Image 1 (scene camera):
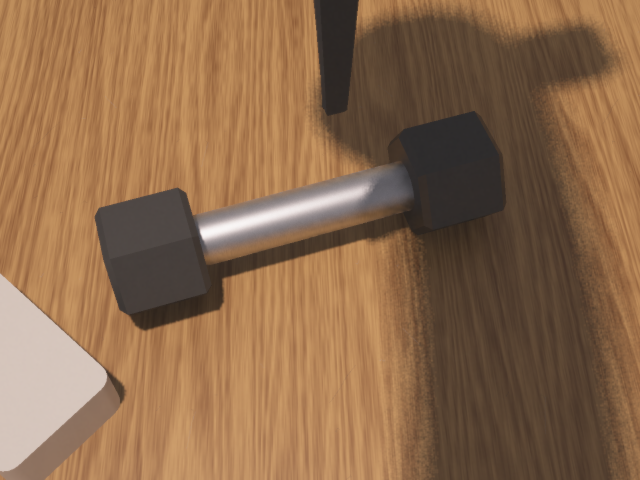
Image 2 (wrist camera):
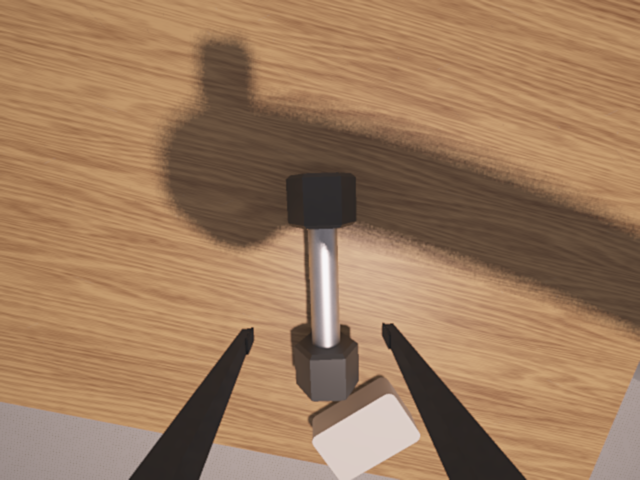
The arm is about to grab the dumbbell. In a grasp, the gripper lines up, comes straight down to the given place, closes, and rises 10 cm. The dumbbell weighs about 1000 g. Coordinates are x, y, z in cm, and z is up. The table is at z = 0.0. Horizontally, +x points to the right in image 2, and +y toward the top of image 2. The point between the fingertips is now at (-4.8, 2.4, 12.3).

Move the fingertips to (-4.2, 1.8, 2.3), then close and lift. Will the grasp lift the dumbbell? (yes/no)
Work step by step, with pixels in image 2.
Open fingertips: (284, 286) and (363, 283)
Their height above the table: 2.3 cm
Way in: clear.
The fingers overlap it by 1.3 cm from their tips.
Width at the pads: 2.3 cm
Once gripped, the pads press on it head-on.
Weight: about 1000 g
Center of mass: (324, 285), 0.1 cm horizontally from the middle of where it's gripped
The pads can hold that.
Answer: yes
